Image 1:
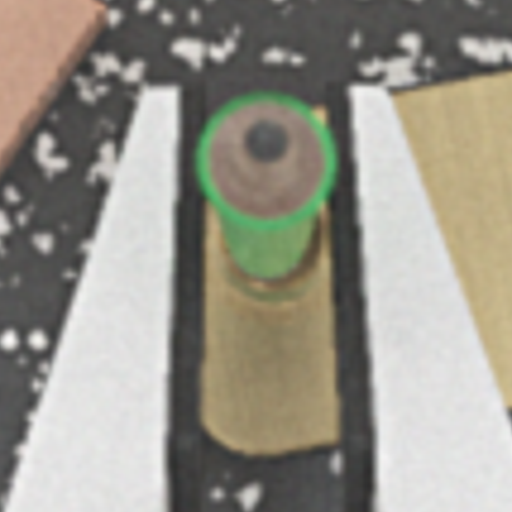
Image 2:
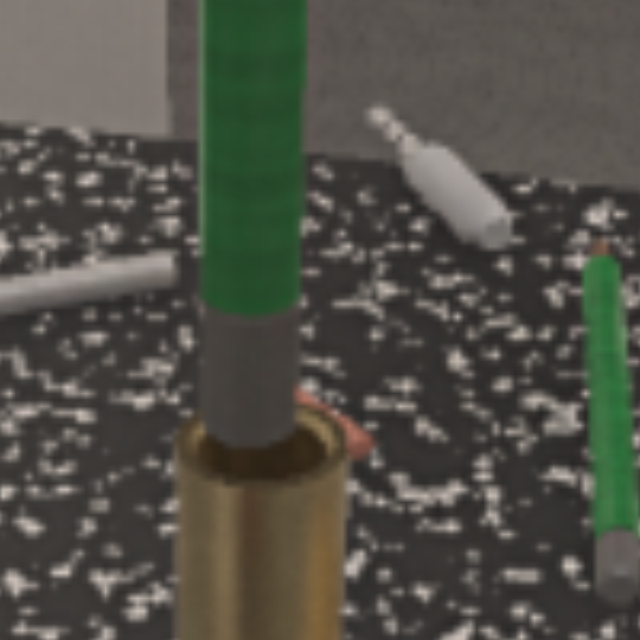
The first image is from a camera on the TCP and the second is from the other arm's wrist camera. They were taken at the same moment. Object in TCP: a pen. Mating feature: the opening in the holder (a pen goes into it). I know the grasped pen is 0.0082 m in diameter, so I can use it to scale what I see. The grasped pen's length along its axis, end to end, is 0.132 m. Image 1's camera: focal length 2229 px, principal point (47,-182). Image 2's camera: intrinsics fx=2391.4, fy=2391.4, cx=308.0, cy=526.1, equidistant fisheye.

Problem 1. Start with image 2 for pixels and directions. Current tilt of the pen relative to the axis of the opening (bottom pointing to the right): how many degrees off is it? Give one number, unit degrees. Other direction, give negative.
0
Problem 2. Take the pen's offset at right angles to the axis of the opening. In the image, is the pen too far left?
Yes
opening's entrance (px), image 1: (274,234)
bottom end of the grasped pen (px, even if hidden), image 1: (265,242)
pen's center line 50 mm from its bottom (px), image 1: (266,217)
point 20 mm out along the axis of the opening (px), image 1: (274,224)
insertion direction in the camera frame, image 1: [0.10, 0.23, 0.97]
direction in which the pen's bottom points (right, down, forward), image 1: [0.09, 0.23, 0.97]
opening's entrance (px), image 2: (261,441)
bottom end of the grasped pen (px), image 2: (249,429)
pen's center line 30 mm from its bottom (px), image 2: (252,101)
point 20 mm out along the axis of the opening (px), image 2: (264,229)
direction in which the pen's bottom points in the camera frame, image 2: [-0.02, 0.83, 0.56]
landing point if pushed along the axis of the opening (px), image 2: (249,446)
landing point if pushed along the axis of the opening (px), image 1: (265,242)
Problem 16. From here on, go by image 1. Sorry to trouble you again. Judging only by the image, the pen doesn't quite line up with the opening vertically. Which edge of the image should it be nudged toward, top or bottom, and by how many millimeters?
Top, 0.9 mm
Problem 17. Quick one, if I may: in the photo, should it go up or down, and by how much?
Up, 0.9 mm
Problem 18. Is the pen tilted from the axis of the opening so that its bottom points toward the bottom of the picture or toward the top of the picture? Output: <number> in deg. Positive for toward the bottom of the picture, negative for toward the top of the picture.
0
